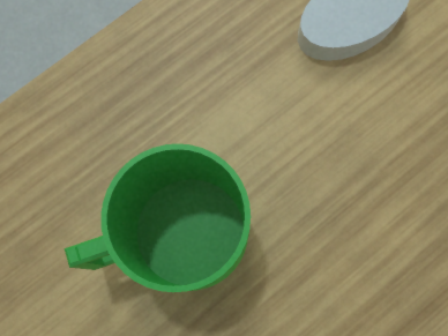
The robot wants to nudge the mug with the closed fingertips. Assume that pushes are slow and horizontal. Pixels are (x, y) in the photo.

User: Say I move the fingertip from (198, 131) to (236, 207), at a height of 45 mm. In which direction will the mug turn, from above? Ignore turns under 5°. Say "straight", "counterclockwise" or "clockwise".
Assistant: clockwise
